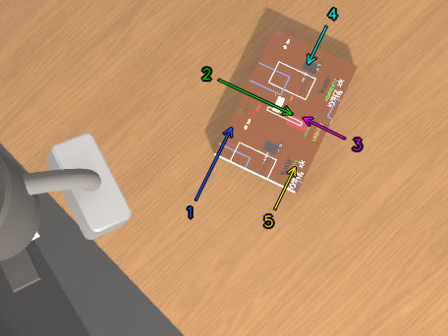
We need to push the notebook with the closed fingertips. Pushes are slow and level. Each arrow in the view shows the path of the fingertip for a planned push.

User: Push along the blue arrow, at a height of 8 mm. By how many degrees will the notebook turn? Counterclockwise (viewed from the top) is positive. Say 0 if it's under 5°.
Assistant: -14
